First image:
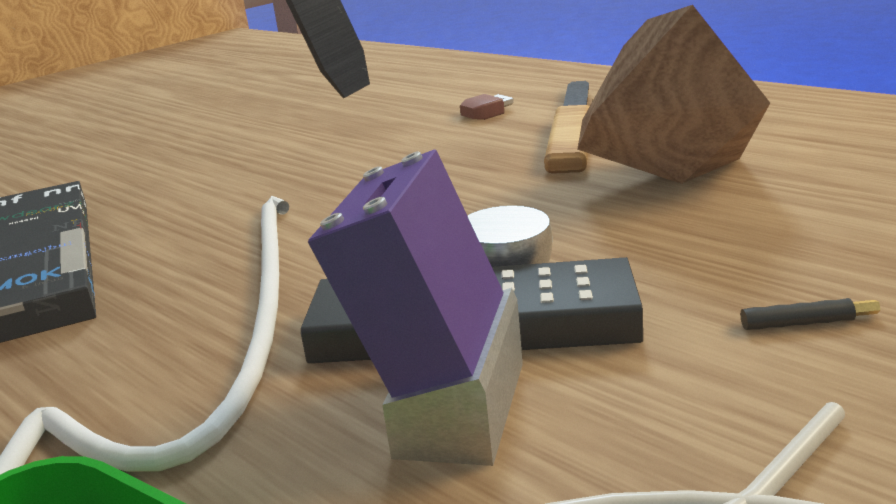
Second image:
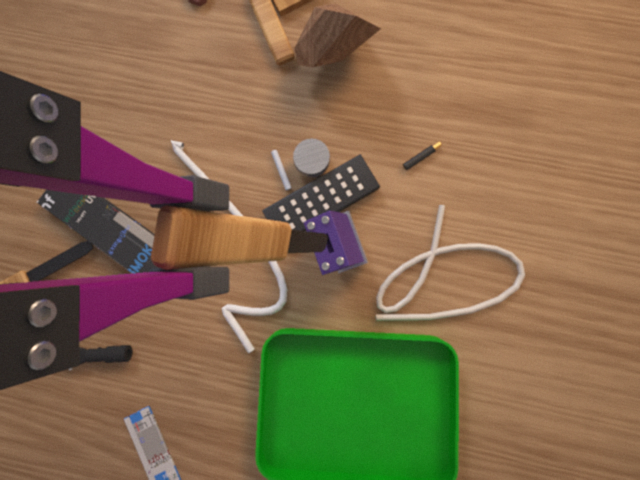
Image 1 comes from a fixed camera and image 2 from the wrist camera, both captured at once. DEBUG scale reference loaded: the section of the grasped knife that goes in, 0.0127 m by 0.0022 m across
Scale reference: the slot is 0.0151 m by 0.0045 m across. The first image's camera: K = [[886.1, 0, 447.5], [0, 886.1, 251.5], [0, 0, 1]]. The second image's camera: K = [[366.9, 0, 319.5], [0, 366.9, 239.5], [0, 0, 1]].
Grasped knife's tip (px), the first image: x=356, y=91
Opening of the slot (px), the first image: x=380, y=190
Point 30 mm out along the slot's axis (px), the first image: x=326, y=82
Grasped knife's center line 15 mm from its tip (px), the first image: x=329, y=33
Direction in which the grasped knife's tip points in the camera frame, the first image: [0.41, 0.87, 0.28]
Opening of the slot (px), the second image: x=328, y=243
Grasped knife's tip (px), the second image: x=325, y=242
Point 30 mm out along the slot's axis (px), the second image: x=314, y=244
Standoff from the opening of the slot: 25.4 mm
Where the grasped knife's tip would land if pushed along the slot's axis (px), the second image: x=337, y=242
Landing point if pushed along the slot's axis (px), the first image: x=402, y=183
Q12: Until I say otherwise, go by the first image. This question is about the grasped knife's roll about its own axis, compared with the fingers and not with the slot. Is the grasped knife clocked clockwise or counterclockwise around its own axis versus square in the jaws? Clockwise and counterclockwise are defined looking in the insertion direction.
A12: Clockwise
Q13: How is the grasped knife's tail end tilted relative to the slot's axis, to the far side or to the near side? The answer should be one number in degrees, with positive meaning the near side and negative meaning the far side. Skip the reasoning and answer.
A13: -2
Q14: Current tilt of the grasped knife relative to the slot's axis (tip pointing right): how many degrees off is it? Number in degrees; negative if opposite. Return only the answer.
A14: -1
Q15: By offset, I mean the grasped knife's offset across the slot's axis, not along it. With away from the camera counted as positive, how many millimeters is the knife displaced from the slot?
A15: -4.2 mm
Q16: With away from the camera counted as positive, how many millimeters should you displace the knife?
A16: 4.2 mm
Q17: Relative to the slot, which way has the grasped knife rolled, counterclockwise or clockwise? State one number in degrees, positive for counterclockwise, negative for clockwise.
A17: -31
